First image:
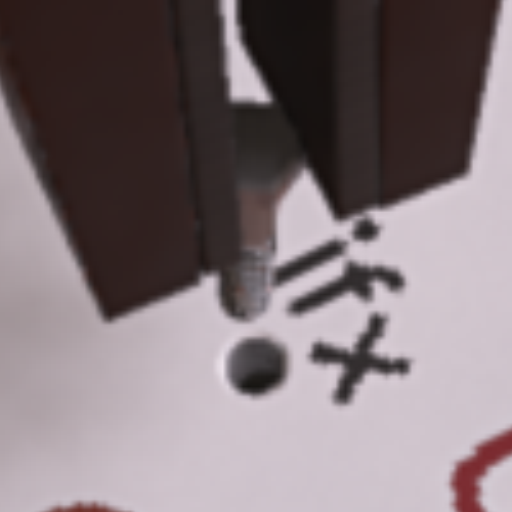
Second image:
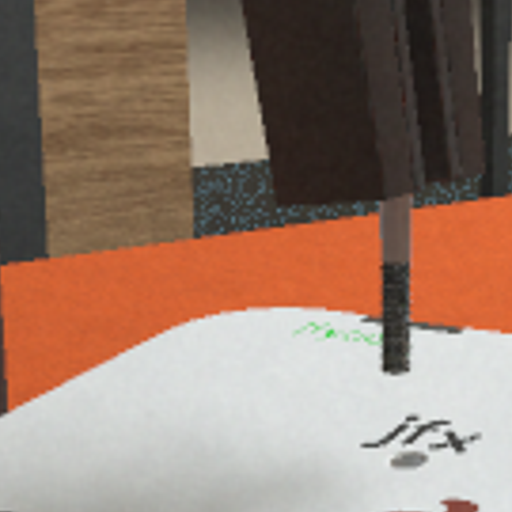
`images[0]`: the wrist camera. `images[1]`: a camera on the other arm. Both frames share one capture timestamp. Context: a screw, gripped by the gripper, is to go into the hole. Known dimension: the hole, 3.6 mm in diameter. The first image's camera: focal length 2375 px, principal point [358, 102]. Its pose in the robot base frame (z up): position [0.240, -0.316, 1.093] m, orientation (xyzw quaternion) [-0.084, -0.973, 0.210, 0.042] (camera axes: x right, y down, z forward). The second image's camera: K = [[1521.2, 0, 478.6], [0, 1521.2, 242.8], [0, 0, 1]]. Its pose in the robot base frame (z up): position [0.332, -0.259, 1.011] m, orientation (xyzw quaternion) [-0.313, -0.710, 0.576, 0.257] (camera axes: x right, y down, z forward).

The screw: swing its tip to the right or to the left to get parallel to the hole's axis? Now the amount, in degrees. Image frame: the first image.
right, 5.7°
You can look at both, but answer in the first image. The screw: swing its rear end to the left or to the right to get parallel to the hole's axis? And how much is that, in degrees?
left, 5.7°
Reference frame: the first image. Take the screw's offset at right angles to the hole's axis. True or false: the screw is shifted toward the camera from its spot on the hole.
False
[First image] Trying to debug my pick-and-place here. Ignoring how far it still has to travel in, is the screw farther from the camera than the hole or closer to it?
Farther
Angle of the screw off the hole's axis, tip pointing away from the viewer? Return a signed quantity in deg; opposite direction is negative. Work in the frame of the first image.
-1.5
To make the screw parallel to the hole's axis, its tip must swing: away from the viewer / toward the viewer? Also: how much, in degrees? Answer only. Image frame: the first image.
away, 1.5°
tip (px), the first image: [245, 297]
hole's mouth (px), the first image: [254, 364]
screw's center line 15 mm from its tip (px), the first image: [249, 191]
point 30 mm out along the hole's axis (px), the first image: [207, 186]
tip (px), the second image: [395, 370]
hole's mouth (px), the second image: [406, 459]
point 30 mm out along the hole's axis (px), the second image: [391, 162]
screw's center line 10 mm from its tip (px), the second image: [395, 270]
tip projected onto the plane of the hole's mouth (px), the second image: [400, 455]
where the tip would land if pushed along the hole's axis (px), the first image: [256, 344]
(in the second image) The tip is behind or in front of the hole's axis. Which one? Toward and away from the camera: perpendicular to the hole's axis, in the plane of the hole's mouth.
behind
